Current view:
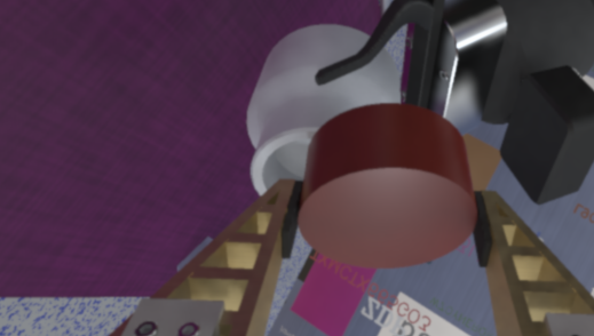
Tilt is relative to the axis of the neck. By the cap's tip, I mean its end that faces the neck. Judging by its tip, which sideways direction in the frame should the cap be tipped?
Right
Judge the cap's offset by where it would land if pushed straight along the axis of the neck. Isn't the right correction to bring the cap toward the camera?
No
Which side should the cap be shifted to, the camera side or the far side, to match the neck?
The far side, 17.4 mm.
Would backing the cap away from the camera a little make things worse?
No
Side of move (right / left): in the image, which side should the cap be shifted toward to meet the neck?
Left
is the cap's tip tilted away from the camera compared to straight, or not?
no
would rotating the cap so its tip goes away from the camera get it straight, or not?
yes
